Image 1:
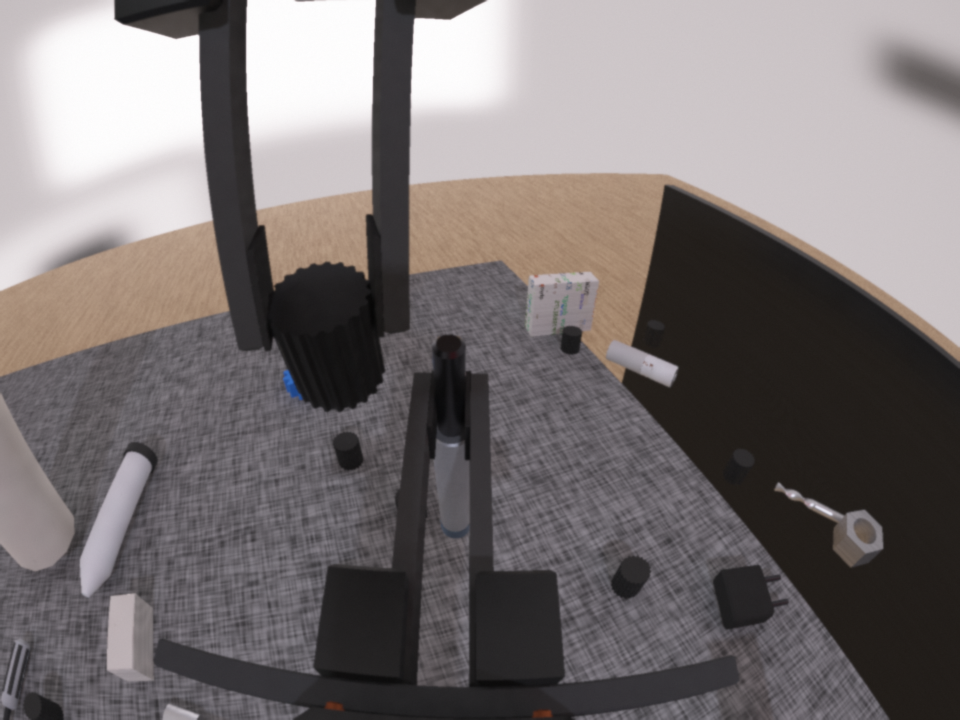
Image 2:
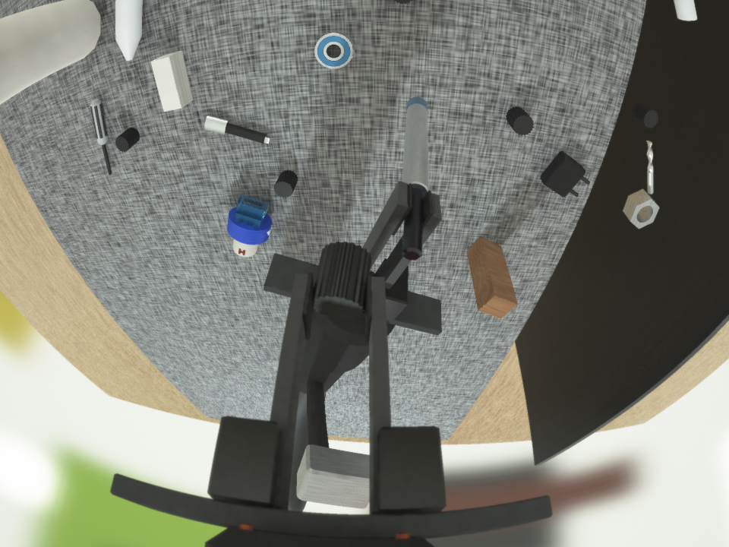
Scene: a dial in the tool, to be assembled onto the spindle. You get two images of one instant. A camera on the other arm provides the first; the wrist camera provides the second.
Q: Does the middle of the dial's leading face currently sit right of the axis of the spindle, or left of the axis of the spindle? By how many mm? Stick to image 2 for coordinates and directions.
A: Left, 25 mm
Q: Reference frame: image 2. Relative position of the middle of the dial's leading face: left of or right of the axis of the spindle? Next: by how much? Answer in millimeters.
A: Left, 25 mm
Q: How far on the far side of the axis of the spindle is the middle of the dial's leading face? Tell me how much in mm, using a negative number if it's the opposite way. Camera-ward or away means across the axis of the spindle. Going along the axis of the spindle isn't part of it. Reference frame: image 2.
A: +4
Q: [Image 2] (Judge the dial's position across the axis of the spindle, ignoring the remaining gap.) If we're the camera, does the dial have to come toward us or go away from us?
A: toward us
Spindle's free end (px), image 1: (448, 343)
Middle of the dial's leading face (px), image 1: (339, 373)
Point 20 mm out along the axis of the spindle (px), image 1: (446, 272)
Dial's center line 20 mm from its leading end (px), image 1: (319, 305)
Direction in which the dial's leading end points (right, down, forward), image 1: [-0.04, 0.63, 0.78]
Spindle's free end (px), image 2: (411, 256)
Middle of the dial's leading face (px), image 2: (346, 256)
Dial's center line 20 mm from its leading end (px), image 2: (338, 302)
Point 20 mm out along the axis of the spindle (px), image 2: (409, 302)
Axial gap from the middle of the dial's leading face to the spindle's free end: 1 mm
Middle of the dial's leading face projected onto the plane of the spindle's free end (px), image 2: (347, 253)
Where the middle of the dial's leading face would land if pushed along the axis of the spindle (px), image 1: (341, 377)
